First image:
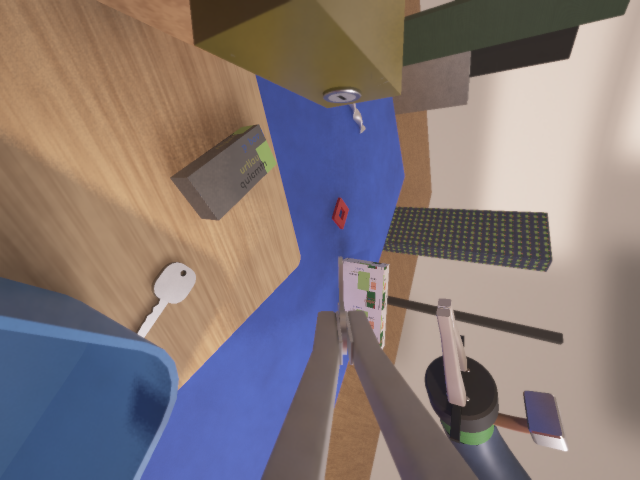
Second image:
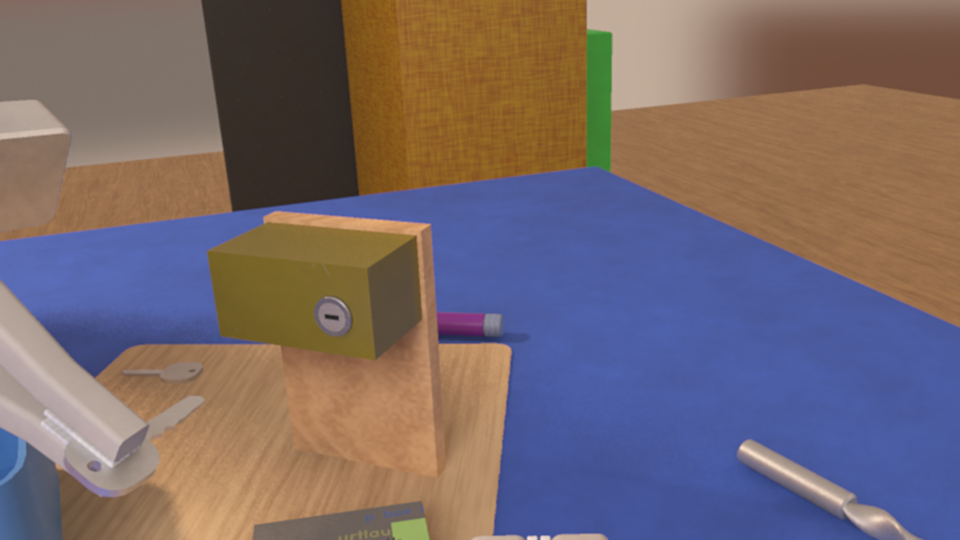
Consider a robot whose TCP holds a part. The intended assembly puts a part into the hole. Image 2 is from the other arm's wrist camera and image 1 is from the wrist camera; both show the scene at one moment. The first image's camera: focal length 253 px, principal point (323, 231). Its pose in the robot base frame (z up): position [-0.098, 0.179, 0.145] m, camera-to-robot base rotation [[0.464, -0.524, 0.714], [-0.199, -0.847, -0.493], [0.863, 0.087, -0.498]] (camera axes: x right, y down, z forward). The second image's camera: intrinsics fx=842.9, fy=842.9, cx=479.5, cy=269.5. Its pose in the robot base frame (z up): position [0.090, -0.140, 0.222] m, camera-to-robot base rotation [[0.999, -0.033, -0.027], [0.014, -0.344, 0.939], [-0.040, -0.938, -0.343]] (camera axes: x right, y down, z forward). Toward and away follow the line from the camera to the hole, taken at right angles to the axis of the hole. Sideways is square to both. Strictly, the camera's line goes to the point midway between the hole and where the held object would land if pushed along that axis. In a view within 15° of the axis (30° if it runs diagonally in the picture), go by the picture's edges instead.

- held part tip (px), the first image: (340, 256)
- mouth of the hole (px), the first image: (342, 97)
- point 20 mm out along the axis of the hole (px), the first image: (342, 143)
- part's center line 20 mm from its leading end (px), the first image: (341, 294)
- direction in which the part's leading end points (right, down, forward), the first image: [-0.04, -0.98, -0.17]
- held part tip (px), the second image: (202, 399)
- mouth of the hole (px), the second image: (331, 317)
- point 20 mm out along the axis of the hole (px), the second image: (304, 337)
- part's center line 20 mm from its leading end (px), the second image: (158, 428)
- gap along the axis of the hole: 74.3 mm
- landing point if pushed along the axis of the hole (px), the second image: (323, 314)
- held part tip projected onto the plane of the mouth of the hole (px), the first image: (339, 95)
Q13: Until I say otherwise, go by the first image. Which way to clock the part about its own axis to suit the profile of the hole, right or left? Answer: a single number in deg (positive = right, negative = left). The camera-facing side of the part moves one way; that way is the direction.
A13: -31
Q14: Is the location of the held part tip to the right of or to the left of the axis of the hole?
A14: left
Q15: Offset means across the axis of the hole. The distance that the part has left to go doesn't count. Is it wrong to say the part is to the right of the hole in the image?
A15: Yes
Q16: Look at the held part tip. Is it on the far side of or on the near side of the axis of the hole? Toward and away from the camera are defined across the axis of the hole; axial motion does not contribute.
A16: near side
